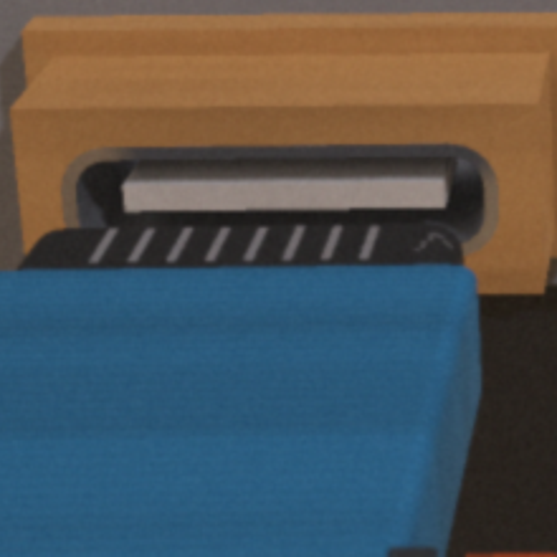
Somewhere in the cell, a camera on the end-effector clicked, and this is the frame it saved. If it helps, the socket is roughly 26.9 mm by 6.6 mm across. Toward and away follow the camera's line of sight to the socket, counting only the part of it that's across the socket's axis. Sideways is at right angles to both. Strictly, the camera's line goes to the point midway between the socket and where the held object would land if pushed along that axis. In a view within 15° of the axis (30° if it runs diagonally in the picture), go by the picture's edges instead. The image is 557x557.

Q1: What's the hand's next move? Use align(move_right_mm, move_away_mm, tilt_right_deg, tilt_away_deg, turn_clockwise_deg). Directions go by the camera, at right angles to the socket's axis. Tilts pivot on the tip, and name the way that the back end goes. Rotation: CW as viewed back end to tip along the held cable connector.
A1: align(0.0, 0.0, 0, 0, 0)
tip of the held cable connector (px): (250, 269)
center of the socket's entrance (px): (281, 202)
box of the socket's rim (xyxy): [76, 156, 484, 249]
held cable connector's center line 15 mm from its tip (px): (174, 428)
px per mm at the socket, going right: 15.2
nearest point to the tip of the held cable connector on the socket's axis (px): (250, 269)
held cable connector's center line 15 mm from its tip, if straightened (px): (174, 428)
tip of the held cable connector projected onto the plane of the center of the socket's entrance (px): (281, 202)
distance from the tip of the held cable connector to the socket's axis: 0.0 mm
